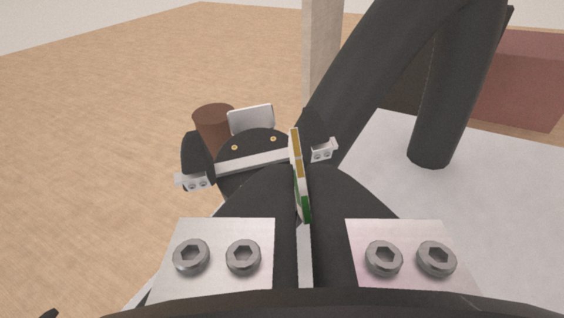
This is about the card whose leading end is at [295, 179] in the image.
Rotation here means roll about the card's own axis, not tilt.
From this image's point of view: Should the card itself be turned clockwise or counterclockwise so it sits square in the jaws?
Clockwise
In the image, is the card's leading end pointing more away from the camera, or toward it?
Away
